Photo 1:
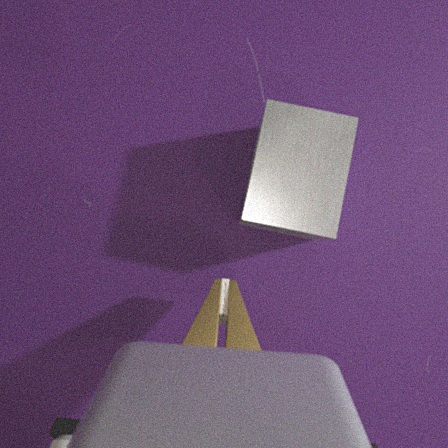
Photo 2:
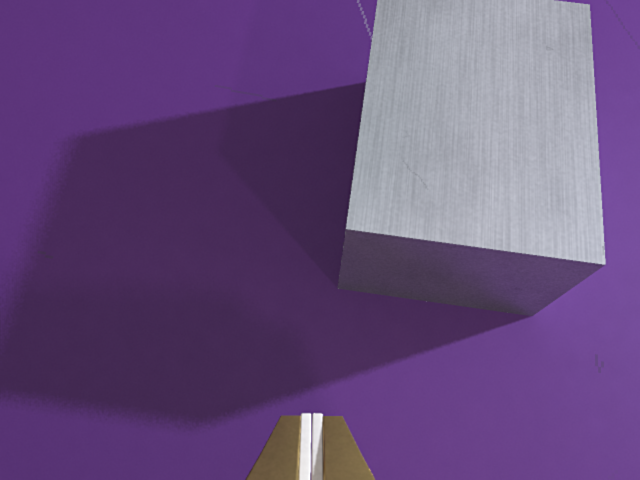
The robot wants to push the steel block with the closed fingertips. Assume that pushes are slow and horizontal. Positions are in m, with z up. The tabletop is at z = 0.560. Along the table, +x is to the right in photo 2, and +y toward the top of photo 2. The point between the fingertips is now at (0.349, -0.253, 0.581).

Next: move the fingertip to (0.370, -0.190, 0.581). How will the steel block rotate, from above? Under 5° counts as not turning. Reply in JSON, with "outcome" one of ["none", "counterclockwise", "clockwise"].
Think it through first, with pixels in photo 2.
The push goes from (311, 433) to (398, 164).
In photo 2, it goes mostly up.
The center of mass is at (458, 152).
The push's line passes left of the center of mass.
Pushing up, left of the center of mass, turns it clockwise.
Answer: {"outcome": "clockwise"}
